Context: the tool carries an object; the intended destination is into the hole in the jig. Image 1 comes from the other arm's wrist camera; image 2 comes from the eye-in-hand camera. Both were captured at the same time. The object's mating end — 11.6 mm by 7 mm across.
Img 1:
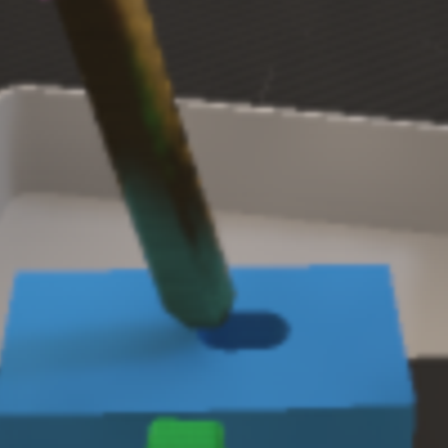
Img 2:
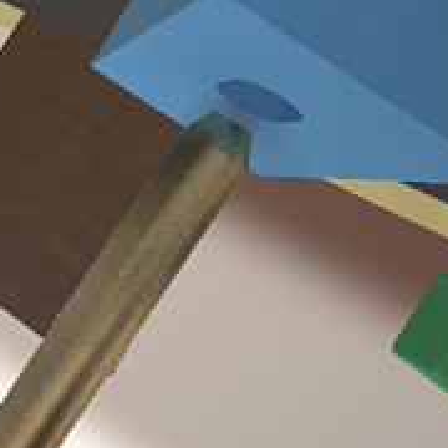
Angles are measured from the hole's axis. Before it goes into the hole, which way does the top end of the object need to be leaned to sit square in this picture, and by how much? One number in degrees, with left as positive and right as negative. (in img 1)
-13°

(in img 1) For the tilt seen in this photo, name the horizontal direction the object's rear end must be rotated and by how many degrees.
Right, 13°

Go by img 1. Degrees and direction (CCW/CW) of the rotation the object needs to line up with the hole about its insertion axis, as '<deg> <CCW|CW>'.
18 CCW

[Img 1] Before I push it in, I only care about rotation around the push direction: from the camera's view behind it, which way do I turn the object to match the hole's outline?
Counterclockwise

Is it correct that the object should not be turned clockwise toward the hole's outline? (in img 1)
Yes

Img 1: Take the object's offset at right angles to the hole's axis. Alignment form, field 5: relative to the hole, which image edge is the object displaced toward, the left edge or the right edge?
Left edge
